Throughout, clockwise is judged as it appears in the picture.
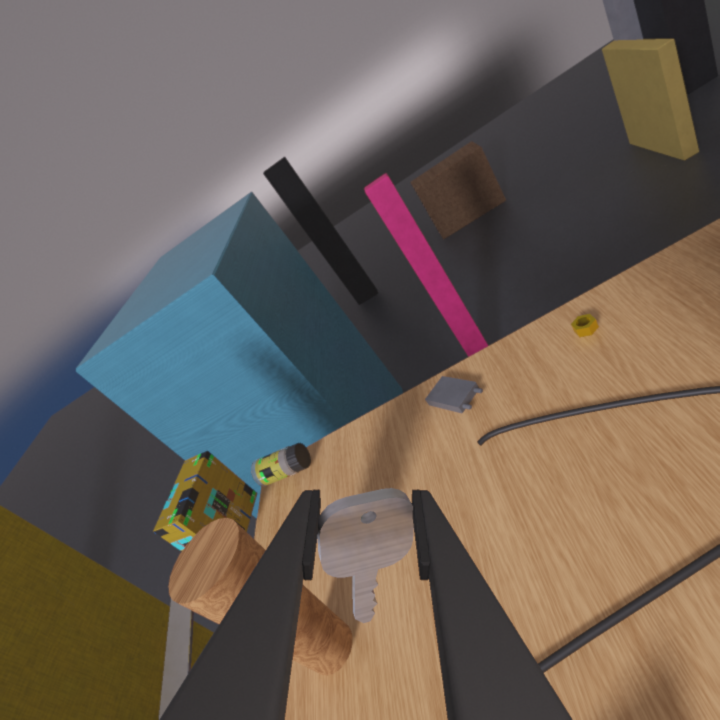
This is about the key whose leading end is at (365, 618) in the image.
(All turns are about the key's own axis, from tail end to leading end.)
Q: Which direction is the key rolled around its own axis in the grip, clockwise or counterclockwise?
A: Counterclockwise
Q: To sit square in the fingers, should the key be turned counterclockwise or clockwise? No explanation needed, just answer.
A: Clockwise
